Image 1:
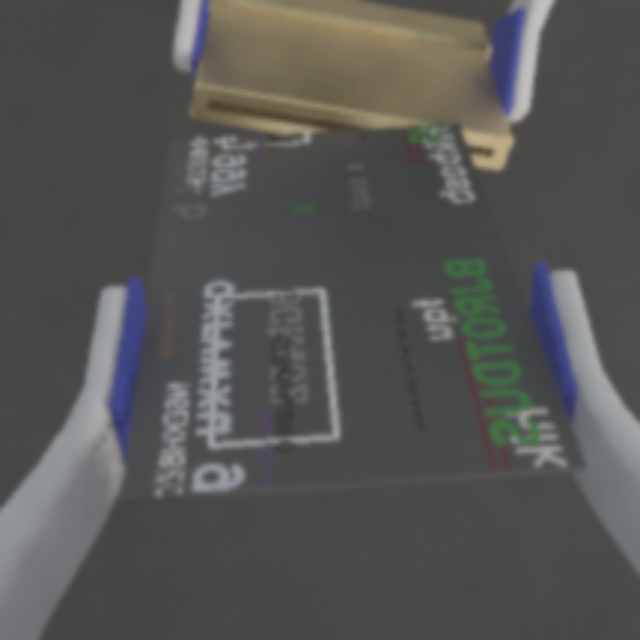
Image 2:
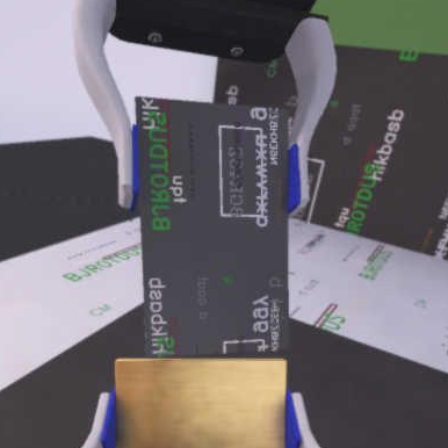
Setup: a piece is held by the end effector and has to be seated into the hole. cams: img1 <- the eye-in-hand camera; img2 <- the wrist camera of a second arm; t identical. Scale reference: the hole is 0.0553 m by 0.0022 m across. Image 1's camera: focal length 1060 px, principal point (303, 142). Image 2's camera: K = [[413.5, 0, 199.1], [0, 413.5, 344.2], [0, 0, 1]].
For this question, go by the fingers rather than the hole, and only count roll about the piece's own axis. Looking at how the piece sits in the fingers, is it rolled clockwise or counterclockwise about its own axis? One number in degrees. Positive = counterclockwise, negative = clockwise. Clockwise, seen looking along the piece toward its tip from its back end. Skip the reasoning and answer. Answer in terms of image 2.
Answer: 0
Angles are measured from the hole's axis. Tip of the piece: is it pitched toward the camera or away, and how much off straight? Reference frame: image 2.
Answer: Away, 4°
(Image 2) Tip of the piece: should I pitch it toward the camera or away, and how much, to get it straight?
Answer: Toward, 4°
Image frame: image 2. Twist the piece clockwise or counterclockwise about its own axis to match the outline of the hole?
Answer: Clockwise
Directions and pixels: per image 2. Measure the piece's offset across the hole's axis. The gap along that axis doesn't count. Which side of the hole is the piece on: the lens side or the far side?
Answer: the far side
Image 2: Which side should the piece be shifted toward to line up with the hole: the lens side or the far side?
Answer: the lens side
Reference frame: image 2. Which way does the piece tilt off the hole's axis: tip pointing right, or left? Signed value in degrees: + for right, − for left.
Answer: 1
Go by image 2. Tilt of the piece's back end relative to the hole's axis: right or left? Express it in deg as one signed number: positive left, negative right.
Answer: 1
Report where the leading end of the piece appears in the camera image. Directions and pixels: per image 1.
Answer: (314, 133)
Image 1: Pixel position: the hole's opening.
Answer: (352, 129)
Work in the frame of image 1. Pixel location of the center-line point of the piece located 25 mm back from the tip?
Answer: (323, 204)
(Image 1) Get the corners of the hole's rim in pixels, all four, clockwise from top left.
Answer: (209, 99), (494, 148), (491, 157), (207, 109)
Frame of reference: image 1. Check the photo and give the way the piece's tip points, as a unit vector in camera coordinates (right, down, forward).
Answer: [-0.04, -0.48, 0.88]
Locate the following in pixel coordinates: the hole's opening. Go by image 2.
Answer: (200, 359)
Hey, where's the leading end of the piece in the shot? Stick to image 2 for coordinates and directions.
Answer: (220, 353)
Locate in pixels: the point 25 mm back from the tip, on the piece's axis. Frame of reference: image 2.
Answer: (218, 284)
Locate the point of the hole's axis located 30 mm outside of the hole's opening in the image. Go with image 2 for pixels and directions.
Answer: (200, 275)
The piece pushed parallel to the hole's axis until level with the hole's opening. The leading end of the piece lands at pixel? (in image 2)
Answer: (220, 358)
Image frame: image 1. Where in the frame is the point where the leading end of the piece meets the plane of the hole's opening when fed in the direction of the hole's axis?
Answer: (314, 127)
